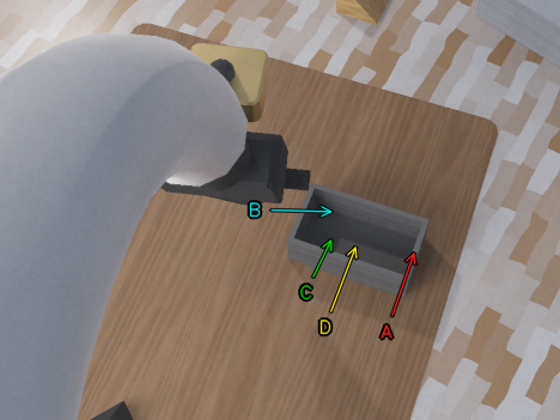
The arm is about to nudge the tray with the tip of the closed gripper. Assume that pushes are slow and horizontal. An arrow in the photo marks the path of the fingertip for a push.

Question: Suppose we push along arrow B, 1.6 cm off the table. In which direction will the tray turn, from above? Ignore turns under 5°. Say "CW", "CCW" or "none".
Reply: CW
